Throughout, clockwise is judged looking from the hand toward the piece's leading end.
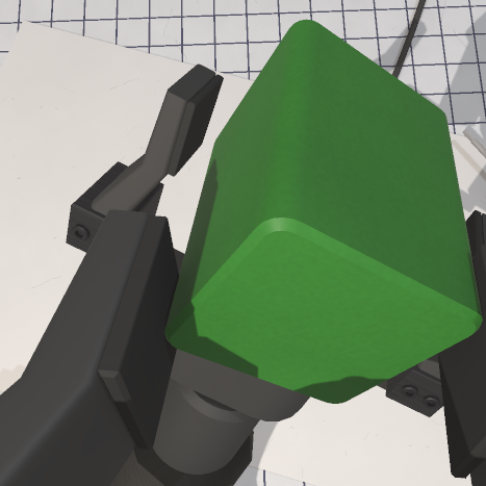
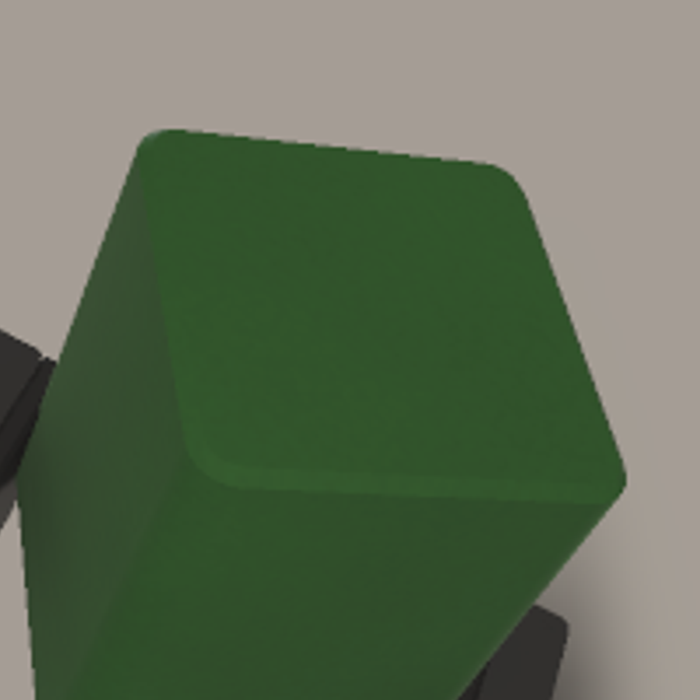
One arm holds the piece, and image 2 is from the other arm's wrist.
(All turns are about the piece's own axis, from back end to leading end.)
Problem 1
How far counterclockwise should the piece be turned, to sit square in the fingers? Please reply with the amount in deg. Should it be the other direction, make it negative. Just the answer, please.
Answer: 30.1
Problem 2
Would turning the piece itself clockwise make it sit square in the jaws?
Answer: no
